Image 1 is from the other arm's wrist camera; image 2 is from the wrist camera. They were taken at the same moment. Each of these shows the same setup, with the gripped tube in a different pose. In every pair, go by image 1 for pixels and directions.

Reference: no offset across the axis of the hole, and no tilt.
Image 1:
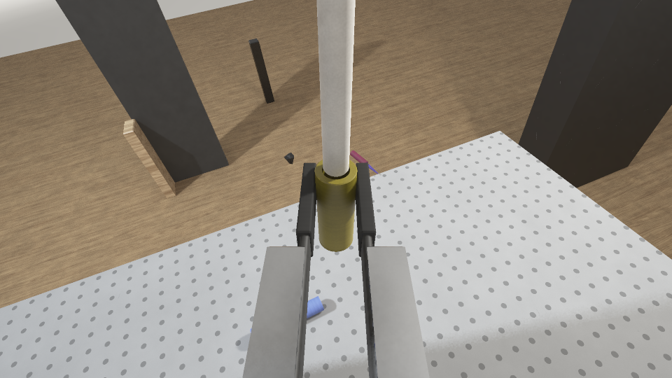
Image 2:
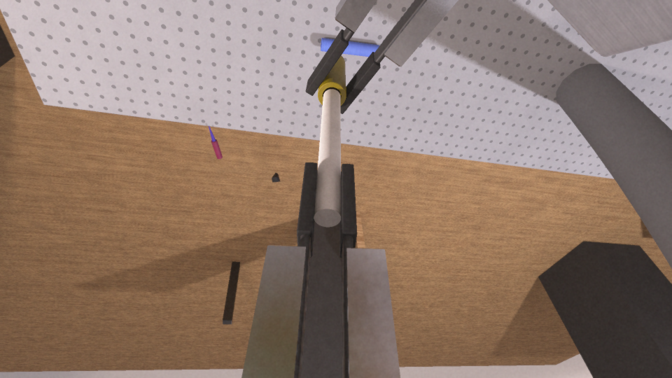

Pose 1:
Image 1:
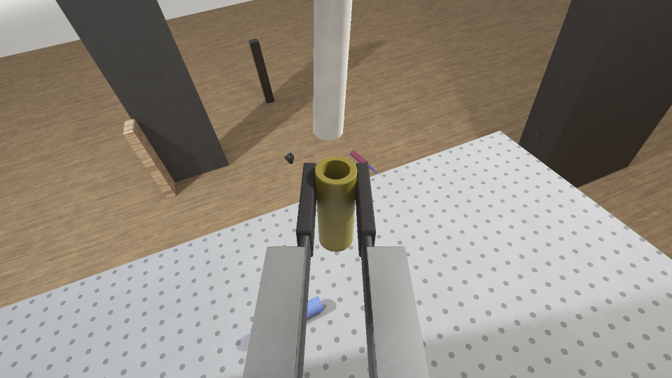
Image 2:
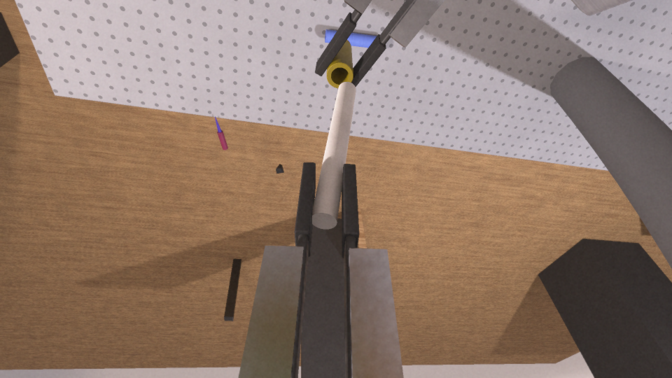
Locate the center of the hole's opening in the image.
x=336, y=169

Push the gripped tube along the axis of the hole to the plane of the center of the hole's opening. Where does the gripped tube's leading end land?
x=328, y=175

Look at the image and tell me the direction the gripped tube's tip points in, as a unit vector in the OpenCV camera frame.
[-0.05, 0.78, 0.63]

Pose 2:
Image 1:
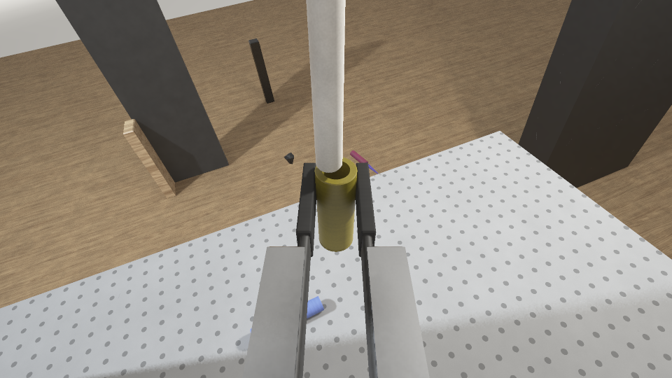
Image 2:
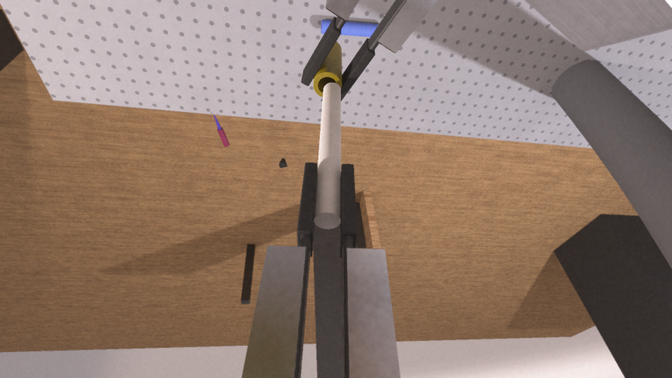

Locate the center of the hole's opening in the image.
x=336, y=169

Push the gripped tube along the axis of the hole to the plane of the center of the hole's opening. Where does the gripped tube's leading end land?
x=329, y=171

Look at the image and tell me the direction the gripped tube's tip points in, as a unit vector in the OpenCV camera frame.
[0.00, 0.69, 0.72]

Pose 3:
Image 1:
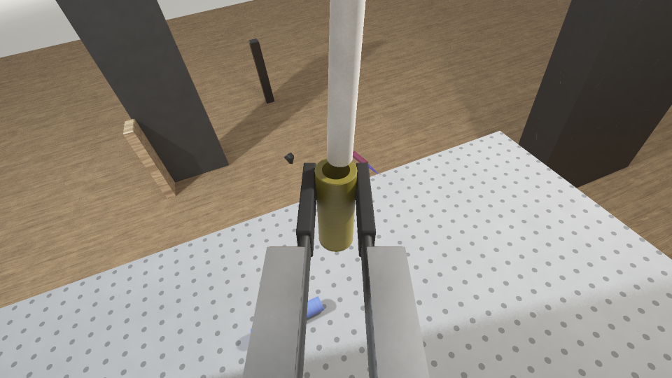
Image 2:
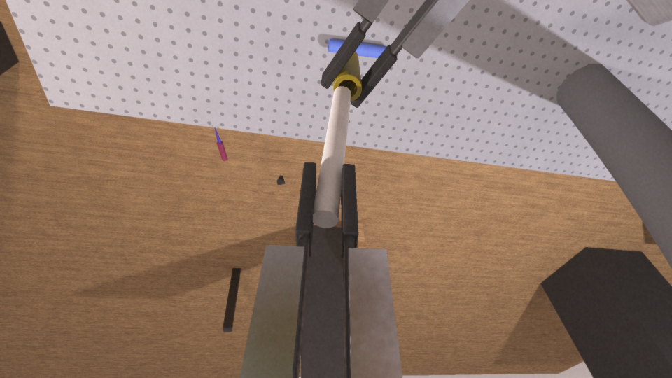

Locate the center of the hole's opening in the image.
x=336, y=169

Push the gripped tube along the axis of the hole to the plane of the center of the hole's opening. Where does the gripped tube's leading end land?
x=339, y=164

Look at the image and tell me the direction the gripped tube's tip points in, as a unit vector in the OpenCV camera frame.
[-0.04, 0.75, 0.66]
